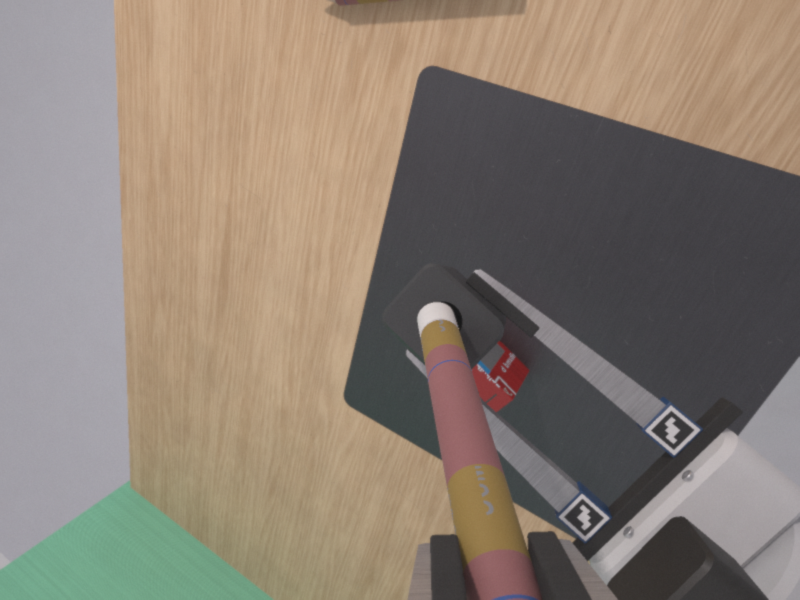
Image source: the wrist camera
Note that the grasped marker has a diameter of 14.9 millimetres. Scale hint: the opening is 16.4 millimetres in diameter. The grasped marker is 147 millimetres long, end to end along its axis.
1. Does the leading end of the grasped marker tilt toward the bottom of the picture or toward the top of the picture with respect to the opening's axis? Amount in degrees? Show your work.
Leading end at [435, 317]
50 mm back along its center line: [454, 395]
If it were straight, that would be at [410, 329]
The difference has a component of 68.2 px toward the bottom of the picture
At about 3.19 px/mm, that's 68.2 / 3.19 = 21.4 mm
Its rear end leans asin(21.4 / 50) = 25° that way, so its leading end points toward the top of the picture
Final answer: 25° up

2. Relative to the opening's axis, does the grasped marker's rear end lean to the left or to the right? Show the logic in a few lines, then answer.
Leading end at [435, 317]
50 mm back along its center line: [454, 395]
If it were straight, that would be at [410, 329]
The difference has a component of 40.9 px to the right
At about 3.18 px/mm, that's 40.9 / 3.18 = 12.9 mm
Its rear end leans asin(12.9 / 50) = 15° that way, so its leading end points to the left
Final answer: Right

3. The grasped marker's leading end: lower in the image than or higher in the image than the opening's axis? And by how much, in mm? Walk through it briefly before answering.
Leading end at [435, 317], opening at [442, 321]
Gap along the axis ≈ 3.3 mm
Pushed straight in, it lands at [436, 316]
Its miss has a component of 4.2 px toward the top of the picture
Scale that way ≈ 2.43 px/mm
Offset = 4.2 / 2.43 = 1.7 mm
Final answer: 1.7 mm higher
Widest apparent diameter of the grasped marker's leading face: 32 px
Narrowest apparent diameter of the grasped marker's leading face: 27 px
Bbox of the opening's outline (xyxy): [423, 301, 462, 340]
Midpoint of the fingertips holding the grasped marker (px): [493, 549]
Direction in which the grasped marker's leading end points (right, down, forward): [-0.06, -0.46, 0.89]
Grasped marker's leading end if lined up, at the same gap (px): [441, 321]
